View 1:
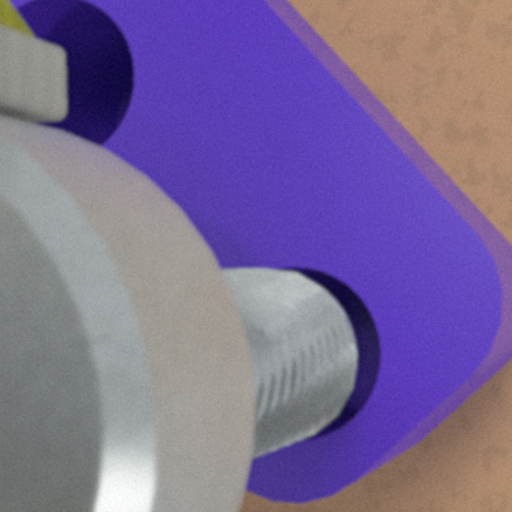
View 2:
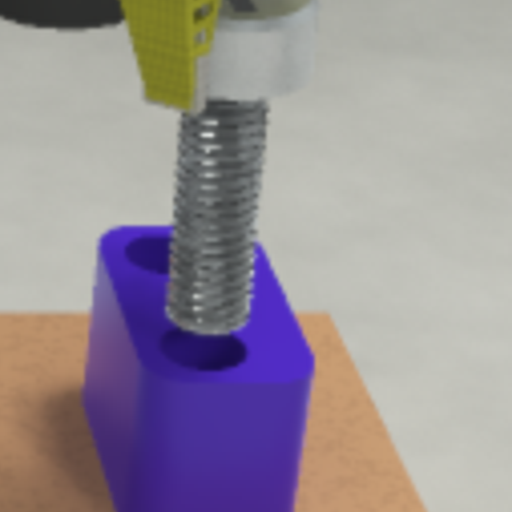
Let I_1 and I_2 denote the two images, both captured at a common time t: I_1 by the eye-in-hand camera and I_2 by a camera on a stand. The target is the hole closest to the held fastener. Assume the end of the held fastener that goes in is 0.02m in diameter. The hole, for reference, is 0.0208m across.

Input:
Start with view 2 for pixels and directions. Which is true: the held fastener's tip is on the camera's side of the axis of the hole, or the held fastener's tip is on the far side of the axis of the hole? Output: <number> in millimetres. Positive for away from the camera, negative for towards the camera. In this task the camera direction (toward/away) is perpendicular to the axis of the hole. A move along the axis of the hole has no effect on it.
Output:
0.0
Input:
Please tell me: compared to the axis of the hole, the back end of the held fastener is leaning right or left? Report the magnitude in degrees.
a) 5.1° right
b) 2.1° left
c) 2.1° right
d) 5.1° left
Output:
b
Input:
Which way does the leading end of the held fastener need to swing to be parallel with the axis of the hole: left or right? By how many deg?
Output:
Left, 2.1°
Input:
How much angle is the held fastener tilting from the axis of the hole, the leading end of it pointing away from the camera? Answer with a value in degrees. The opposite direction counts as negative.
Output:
-0.3
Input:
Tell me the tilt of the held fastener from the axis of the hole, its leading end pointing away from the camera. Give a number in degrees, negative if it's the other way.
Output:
-0.3
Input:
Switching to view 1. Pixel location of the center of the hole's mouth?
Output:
(295, 353)
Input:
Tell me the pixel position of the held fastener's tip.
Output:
(276, 356)
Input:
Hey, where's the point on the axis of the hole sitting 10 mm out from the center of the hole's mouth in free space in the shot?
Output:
(272, 357)
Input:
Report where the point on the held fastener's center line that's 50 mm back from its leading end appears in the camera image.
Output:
(74, 390)
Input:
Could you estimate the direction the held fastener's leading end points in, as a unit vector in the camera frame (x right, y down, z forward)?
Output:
[0.21, -0.01, 0.98]
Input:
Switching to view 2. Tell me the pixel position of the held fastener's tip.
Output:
(207, 315)
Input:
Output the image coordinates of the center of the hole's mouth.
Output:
(203, 348)
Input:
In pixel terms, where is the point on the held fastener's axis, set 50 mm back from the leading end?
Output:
(223, 119)
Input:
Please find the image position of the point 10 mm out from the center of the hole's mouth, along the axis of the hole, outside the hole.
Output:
(207, 310)
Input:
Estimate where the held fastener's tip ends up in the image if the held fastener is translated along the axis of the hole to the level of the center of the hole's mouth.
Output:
(203, 348)
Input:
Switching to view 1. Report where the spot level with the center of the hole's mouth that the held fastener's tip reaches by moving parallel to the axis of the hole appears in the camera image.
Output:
(296, 353)
